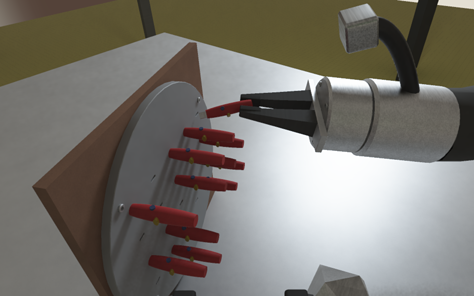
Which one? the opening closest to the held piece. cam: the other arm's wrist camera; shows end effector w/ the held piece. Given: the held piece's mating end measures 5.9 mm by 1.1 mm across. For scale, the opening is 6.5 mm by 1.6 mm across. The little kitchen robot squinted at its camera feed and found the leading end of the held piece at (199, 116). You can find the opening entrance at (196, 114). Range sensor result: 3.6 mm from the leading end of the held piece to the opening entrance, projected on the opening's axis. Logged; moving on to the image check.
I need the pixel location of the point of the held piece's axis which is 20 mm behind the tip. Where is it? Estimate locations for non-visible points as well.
(220, 111)
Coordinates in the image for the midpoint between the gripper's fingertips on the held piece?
(239, 105)
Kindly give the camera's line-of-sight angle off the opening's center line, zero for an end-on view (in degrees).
69
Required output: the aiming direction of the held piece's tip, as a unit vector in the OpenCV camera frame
[-0.97, 0.24, -0.09]
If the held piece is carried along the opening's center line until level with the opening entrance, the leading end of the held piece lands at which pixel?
(195, 115)
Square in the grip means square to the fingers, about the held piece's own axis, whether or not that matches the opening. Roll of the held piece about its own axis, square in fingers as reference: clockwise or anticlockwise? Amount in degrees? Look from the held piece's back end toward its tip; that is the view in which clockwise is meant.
Can't tell exactly from this view: somewhere between 13° clockwise and 59° anticlockwise. A closer look or another angle would help.
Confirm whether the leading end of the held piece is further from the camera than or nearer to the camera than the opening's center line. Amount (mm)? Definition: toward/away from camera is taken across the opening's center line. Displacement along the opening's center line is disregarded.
Hard to tell from this view: probably between 5.0 mm nearer and 6.0 mm further. A closer look or another angle would help.
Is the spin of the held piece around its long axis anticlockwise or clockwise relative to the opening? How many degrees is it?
Hard to tell from this view: somewhere between 5° clockwise and 67° anticlockwise. A closer look or another angle would help.
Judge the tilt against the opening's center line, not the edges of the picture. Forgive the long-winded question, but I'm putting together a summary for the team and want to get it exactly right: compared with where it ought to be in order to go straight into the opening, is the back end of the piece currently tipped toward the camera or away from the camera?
Away
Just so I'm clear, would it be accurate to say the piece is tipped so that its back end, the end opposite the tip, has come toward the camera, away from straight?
No
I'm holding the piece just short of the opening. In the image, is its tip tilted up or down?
Down
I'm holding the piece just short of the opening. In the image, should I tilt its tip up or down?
Up
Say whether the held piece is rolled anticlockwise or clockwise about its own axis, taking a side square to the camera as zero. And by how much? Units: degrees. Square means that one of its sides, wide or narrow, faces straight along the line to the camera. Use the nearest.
Unclear from this view: somewhere between 76° clockwise and 4° clockwise. A closer look or another angle would help.
